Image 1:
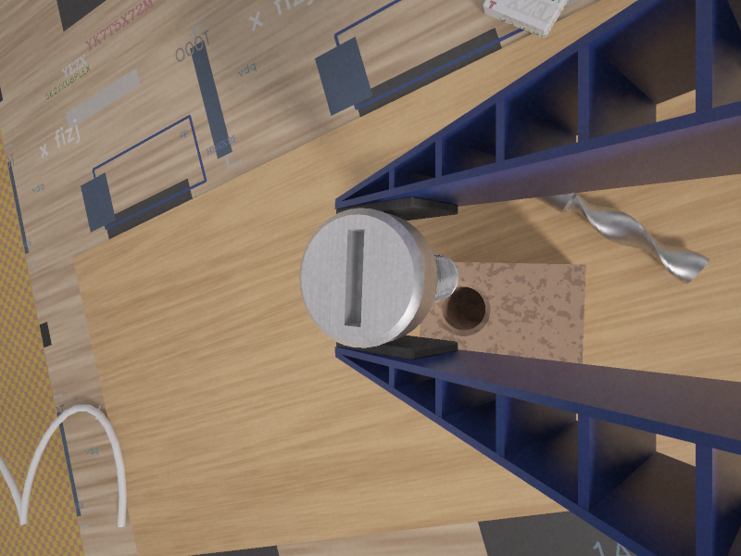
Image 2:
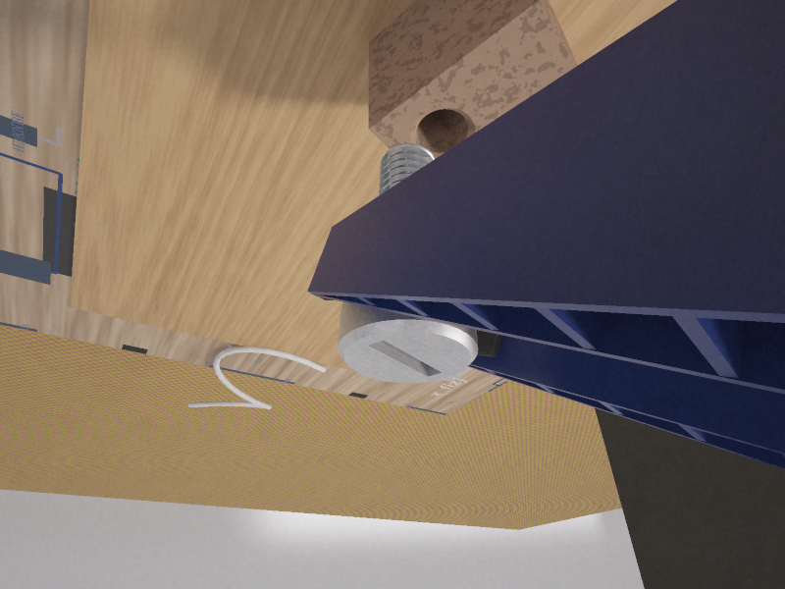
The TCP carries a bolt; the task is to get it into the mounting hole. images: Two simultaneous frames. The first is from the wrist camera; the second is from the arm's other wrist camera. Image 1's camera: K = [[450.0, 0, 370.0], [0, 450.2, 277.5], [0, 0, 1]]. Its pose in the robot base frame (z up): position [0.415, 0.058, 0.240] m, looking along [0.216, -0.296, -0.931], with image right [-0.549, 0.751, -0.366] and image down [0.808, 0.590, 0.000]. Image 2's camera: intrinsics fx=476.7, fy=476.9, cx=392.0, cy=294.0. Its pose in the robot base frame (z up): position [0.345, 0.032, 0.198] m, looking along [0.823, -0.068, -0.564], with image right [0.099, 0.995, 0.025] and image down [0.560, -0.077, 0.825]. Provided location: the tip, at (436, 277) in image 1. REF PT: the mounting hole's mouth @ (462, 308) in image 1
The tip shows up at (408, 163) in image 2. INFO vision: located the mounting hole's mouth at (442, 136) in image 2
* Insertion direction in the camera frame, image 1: [0.37, 0.00, 0.93]
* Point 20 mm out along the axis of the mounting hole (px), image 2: (448, 180)
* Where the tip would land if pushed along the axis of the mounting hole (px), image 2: (405, 123)
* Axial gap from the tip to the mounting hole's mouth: 18.5 mm
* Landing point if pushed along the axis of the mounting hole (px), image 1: (447, 277)
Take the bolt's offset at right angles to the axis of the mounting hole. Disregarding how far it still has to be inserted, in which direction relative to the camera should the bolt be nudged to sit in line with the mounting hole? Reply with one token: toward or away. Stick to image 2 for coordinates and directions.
away
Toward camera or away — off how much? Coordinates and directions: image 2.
6.5 mm toward the camera.
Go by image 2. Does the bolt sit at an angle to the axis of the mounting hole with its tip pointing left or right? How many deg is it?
3° right
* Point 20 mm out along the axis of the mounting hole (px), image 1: (451, 312)
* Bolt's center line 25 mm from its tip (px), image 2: (407, 233)
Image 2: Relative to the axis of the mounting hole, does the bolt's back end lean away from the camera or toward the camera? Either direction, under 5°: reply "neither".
neither
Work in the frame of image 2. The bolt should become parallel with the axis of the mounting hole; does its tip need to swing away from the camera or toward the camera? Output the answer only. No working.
Away
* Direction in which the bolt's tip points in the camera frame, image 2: [0.02, -0.85, 0.53]
